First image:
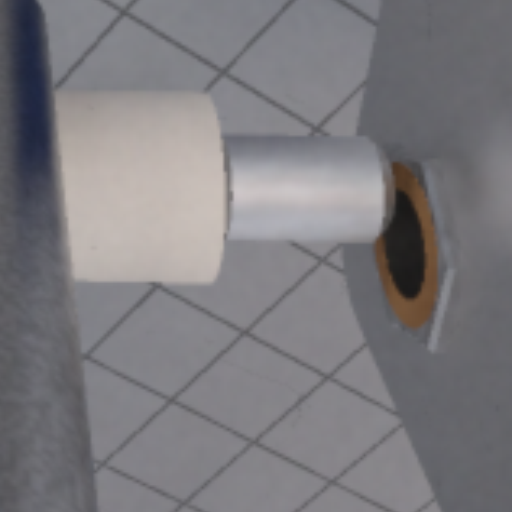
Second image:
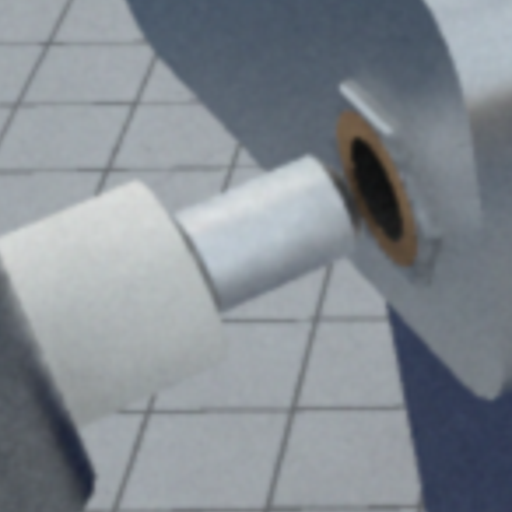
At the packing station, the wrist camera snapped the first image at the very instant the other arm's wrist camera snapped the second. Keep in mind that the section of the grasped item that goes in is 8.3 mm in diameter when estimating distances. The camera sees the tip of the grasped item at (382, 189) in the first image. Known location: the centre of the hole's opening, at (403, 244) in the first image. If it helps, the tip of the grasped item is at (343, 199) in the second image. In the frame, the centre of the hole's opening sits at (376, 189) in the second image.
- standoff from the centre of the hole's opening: 1.5 mm

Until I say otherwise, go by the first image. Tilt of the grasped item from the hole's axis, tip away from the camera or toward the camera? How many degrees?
3° toward

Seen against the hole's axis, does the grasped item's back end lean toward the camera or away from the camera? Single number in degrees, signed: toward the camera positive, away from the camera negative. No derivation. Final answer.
-3

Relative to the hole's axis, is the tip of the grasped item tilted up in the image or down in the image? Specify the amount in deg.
2° down

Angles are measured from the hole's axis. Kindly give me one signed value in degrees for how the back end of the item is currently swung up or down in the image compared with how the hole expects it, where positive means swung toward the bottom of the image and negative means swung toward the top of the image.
-2°
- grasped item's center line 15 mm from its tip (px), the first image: (193, 185)
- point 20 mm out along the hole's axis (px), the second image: (131, 283)
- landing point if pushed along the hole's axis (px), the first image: (401, 189)
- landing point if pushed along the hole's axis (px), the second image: (360, 192)

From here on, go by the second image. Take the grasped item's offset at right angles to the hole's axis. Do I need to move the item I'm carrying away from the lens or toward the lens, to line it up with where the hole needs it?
I need to move it toward the lens.

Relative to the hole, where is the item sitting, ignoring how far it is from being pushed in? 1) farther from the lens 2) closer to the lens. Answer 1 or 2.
1
